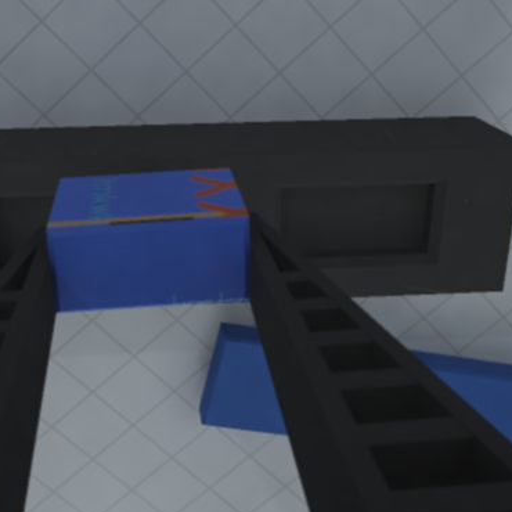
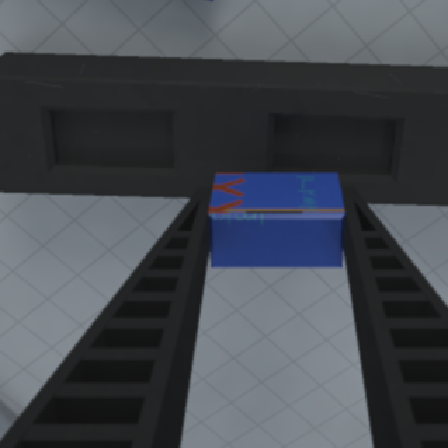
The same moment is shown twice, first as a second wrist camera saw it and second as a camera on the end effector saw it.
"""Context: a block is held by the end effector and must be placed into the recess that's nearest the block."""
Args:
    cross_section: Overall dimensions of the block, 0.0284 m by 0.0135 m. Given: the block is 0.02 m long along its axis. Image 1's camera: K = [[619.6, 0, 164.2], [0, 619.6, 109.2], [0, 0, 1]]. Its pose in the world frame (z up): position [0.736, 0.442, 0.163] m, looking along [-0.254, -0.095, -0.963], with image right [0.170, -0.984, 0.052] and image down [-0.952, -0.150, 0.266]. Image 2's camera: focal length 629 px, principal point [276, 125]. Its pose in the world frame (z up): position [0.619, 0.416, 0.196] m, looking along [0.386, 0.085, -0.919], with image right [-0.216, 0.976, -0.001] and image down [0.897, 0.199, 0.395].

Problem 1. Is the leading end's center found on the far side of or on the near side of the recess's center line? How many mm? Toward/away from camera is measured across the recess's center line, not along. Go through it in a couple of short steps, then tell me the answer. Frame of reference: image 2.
Image 2: leading end at [276, 196], recess at [334, 149]
Image 1: leading end at [147, 207], recess at [73, 235]
Let g be the gap along the axis, d the offset away from image 2's camera, and s the offset to the right in image 2
s ≈ -14.9 mm
In image 2 it looks 8.6 mm out along the axis: 0.44 g + 0.89 d + 0.1 s = 8.6
In image 1 it looks -6.6 mm out along the axis: 0.46 g - 0.83 d + 0.31 s = -6.6
Solving: g = 8.5 mm, d = 7.1 mm
Final answer: Far side, 7.1 mm
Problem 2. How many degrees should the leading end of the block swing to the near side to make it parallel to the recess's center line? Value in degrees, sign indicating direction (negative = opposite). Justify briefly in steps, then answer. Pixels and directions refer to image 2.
If it were straight, the block would be seen about 30° from end-on
It's seen about 29° from end-on
Its tail end leans 30 - 29 = 1° to the near side, so its leading end points to the far side
Final answer: 1
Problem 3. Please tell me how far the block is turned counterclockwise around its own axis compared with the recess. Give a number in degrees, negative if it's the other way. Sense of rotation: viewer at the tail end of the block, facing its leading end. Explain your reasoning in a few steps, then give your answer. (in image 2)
Across its leading end, its midline runs from [220, 196] to [332, 196]
Matched to the recess, that would run from [220, 194] to [332, 198]
So it's rolled about 2° counterclockwise
Final answer: 2
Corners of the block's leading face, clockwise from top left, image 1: [66, 180], [223, 170], [224, 233], [72, 243]
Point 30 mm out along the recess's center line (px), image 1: [55, 333]
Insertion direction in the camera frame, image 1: [-0.05, -0.27, 0.96]
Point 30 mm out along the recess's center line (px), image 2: [346, 213]
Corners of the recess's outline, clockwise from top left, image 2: [274, 119], [397, 123], [391, 178], [272, 174]
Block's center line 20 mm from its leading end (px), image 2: [276, 243]
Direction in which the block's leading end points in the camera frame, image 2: [0.00, -0.38, 0.92]
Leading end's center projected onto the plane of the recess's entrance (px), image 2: [276, 179]
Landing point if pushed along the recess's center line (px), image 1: [146, 188]
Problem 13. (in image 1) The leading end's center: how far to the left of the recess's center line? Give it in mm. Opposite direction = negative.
-12.8
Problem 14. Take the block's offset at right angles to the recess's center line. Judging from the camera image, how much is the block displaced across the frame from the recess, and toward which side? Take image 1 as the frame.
12.8 mm toward the right
